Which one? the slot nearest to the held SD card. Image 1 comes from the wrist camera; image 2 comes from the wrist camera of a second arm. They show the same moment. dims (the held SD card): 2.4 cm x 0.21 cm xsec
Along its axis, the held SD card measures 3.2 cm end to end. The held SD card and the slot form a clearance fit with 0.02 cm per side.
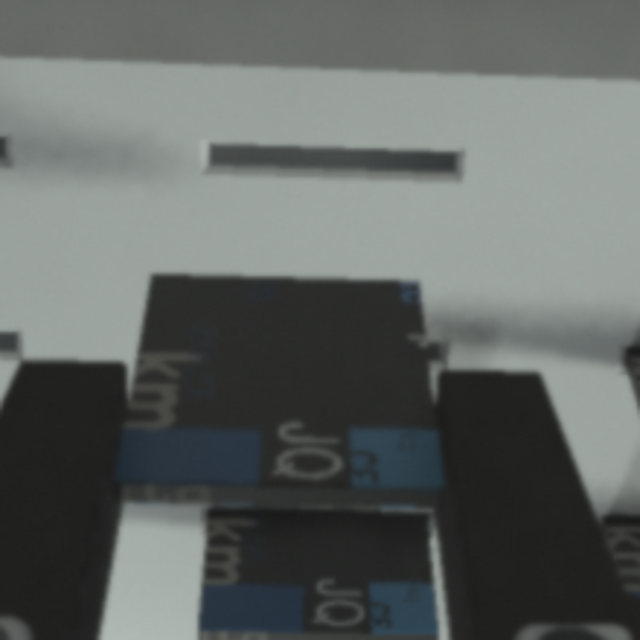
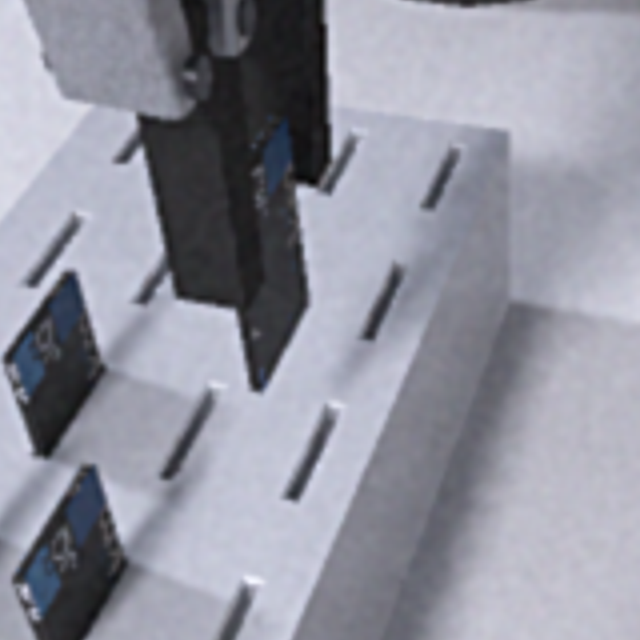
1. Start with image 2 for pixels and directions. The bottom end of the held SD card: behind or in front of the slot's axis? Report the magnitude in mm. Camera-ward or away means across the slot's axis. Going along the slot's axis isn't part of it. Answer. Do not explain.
behind, 6 mm
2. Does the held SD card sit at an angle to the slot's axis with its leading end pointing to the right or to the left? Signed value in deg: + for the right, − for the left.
0.0
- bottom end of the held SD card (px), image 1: (285, 286)
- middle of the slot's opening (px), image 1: (333, 161)
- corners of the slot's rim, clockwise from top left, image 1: (207, 145), (458, 154), (456, 176), (207, 168)
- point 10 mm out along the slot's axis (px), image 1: (334, 206)
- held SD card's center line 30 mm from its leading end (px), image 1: (280, 480)
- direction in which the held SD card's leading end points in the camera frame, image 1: [-0.05, -0.48, 0.88]
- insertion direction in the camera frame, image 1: [-0.05, -0.48, 0.88]
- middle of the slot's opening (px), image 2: (314, 449)
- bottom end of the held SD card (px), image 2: (281, 347)
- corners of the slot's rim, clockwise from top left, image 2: (329, 403), (342, 405), (298, 499), (284, 496)
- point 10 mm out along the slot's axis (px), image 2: (307, 401)
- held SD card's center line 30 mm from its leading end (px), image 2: (254, 170)
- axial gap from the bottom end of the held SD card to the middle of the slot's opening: 17 mm
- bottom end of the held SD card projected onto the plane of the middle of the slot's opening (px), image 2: (294, 429)
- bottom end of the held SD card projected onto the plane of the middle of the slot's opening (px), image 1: (288, 204)
